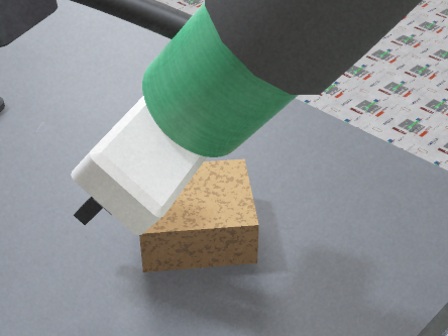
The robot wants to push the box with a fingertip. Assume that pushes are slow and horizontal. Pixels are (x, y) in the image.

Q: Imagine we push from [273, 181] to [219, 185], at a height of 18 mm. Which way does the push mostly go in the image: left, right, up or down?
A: left

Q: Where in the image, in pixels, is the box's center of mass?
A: [196, 213]

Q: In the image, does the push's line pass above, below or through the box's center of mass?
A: Above it

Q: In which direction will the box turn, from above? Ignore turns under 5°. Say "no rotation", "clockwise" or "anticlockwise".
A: anticlockwise
